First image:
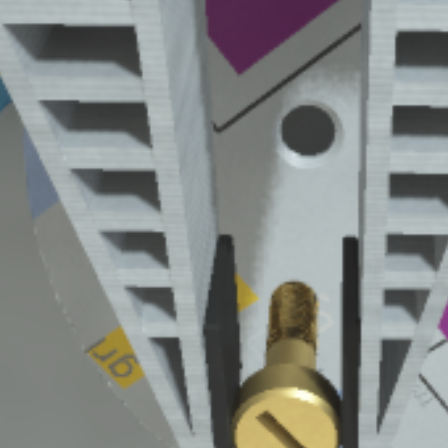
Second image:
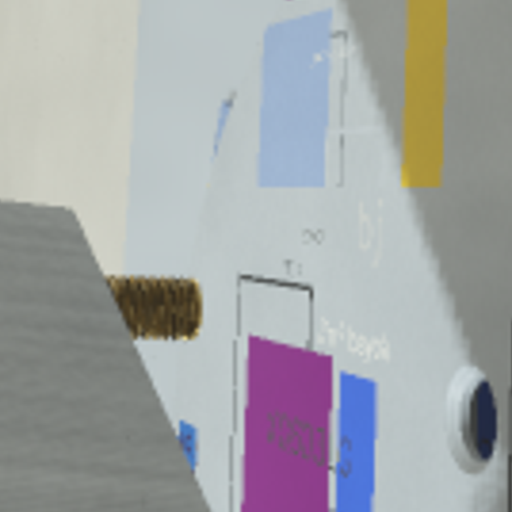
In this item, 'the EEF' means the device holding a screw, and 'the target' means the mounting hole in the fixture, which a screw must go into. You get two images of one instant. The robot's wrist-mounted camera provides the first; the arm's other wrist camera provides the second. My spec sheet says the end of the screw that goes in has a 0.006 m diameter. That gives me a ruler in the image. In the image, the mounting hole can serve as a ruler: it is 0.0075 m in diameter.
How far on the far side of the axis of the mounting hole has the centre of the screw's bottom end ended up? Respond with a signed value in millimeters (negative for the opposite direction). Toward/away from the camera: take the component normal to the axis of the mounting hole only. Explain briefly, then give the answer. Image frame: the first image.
The first image: tip at (294, 300), mounting hole at (307, 134)
The second image: tip at (193, 309), mounting hole at (470, 419)
Let g be the gap along the axis, d the offset away from the first image's camera, and s the offset to the right in the first image
s ≈ -0.5 mm
In the first image it looks 19.9 mm out along the axis: 0.35 g + 0.94 d = 19.9
In the second image it looks 24.6 mm out along the axis: 0.88 g + 0.31 d + 0.35 s = 24.6
Solving: g = 23.8 mm, d = 12.3 mm
=> 12.3
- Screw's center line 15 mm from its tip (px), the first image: (290, 365)
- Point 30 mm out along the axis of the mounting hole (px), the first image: (302, 230)
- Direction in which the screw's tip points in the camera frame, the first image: [-0.03, -0.56, 0.82]
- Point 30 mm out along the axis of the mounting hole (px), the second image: (151, 416)
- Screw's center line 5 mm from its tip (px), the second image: (141, 307)
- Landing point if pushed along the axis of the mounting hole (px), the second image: (426, 316)
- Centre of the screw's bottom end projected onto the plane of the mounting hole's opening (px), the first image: (299, 220)

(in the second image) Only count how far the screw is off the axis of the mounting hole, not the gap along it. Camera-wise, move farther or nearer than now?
Nearer

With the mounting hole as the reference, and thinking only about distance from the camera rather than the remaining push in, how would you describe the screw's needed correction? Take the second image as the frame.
Closer to the camera
